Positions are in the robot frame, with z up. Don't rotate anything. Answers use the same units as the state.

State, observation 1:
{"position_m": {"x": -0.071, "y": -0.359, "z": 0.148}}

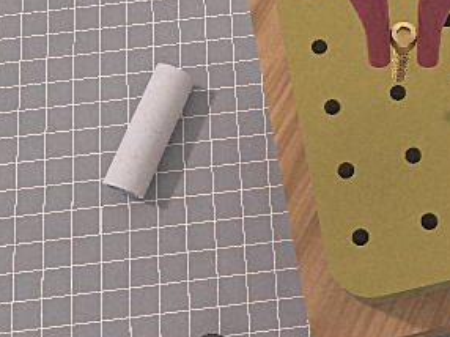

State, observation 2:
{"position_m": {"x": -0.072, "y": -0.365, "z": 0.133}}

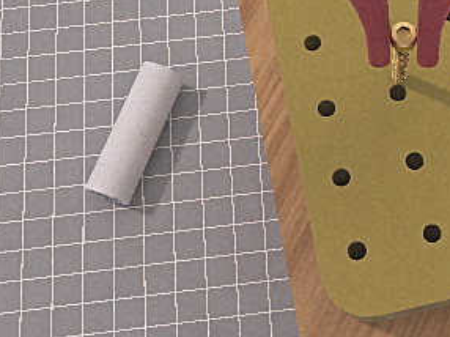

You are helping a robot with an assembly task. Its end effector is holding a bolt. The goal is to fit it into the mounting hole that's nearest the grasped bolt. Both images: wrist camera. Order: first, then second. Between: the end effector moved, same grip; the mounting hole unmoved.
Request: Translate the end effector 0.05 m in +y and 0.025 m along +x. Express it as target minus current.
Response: {"x": 0.025, "y": 0.050, "z": 0.000}
